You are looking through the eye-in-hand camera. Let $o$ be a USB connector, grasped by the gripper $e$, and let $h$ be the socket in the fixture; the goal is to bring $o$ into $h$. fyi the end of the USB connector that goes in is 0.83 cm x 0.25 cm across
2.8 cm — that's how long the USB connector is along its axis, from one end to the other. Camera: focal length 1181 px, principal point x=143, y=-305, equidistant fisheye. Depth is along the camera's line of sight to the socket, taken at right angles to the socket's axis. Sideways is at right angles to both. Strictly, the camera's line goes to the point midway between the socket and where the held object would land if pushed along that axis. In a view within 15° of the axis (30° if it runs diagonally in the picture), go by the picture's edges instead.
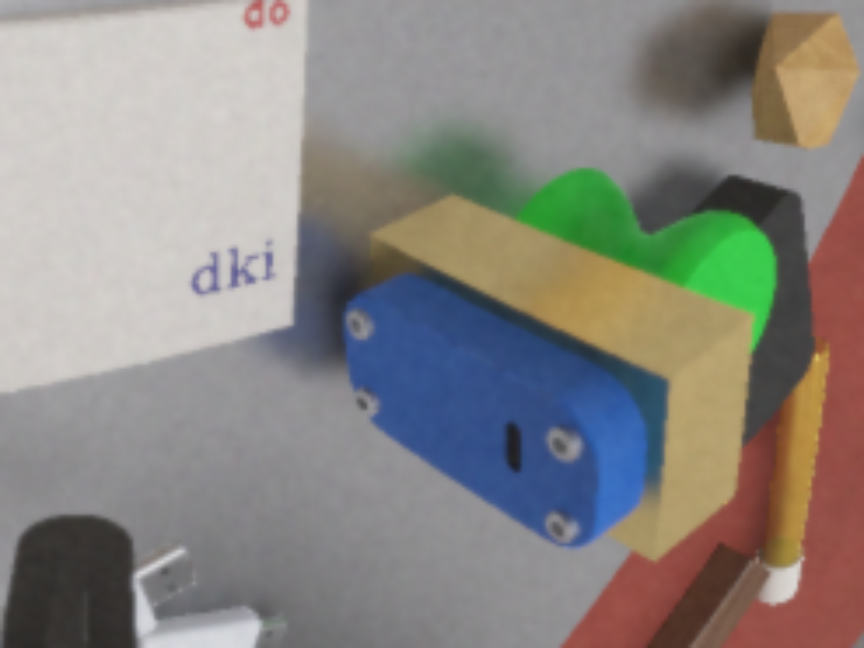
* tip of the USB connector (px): x=187, y=560
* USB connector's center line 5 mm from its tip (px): x=150, y=580
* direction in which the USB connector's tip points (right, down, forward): [0.85, -0.28, 0.46]
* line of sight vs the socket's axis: 58 degrees
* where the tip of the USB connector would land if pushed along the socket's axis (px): x=462, y=418
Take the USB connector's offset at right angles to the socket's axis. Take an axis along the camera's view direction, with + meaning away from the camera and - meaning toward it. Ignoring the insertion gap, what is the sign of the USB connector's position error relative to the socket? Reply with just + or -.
+
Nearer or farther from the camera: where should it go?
nearer
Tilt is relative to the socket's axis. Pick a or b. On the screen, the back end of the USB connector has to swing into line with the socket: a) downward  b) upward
b
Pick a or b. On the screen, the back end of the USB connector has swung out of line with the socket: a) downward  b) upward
a
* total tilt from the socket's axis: 8 degrees
